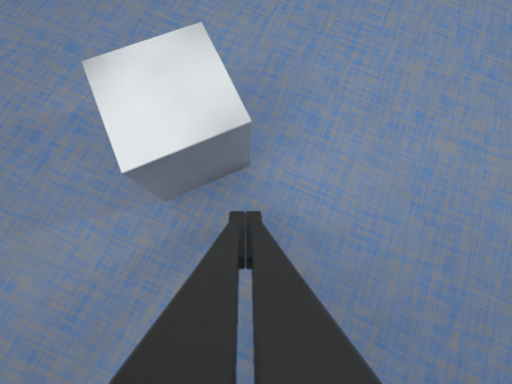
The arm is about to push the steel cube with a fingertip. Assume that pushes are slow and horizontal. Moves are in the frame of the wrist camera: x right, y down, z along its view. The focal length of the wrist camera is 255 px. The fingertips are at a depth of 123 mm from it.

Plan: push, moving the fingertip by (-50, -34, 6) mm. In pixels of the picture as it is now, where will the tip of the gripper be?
(146, 149)

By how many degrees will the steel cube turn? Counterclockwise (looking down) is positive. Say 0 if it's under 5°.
-43

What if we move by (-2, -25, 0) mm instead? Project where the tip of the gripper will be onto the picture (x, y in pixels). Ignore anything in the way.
(241, 165)
